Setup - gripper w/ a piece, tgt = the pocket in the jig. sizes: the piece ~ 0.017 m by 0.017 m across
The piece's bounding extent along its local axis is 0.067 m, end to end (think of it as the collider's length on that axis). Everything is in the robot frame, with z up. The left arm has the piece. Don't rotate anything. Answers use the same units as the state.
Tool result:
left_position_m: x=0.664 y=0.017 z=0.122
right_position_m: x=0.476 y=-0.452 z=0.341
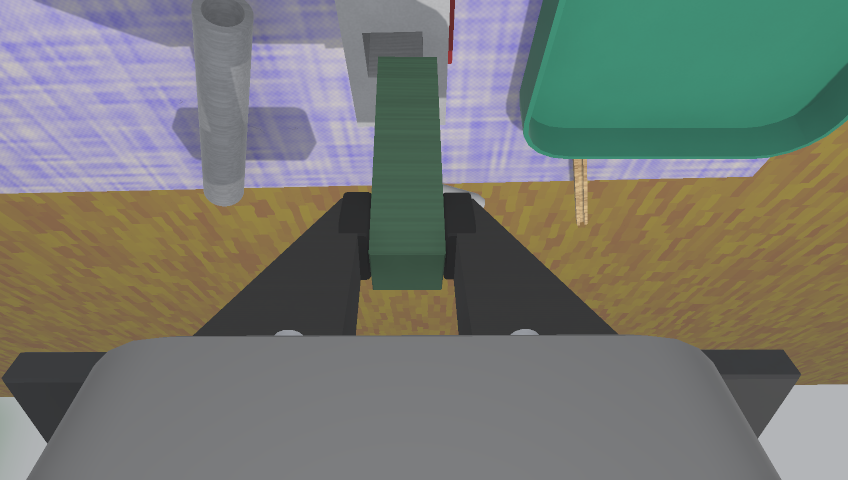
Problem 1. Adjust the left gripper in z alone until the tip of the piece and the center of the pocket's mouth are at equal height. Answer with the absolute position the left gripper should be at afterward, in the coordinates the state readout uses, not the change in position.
x=0.664 y=0.017 z=0.112
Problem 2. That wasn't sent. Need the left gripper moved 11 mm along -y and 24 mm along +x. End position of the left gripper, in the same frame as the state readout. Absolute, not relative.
x=0.688 y=0.006 z=0.122
